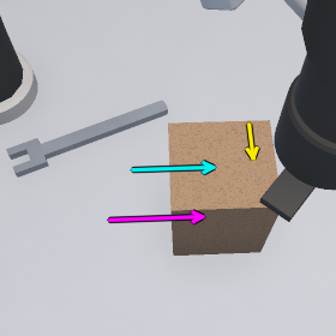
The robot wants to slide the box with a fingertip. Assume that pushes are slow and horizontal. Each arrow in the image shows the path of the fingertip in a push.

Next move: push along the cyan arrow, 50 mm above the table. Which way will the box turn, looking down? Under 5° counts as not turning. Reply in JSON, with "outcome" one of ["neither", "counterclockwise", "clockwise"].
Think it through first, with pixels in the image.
The push goes from (133, 169) to (213, 167).
In the image, it goes mostly right.
The center of mass is at (218, 193).
The push's line passes above the center of mass.
Pushing right, above the center of mass, turns it clockwise.
Answer: {"outcome": "clockwise"}
